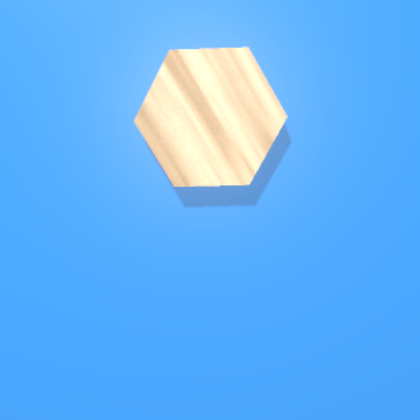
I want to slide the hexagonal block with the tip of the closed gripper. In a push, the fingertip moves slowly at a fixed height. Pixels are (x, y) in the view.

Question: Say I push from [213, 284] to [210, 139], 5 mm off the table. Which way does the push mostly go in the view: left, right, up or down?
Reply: up

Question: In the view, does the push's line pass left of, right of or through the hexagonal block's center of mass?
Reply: Through it

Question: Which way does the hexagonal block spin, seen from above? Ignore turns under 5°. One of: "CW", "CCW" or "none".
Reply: none
